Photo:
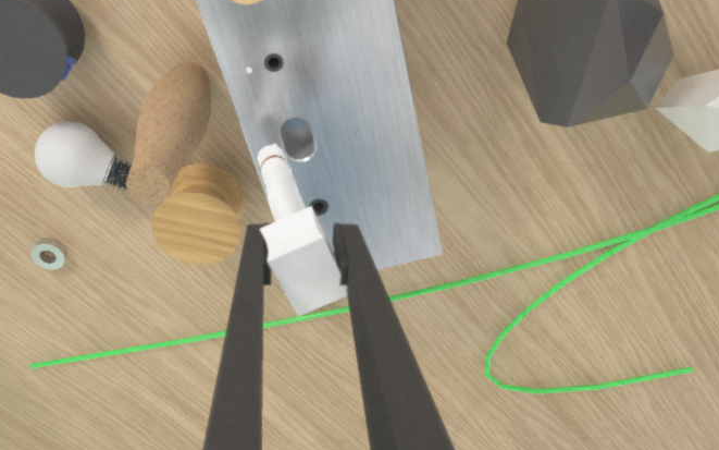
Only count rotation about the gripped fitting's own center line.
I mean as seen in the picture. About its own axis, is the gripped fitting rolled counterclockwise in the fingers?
yes
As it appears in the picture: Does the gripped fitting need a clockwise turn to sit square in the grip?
yes
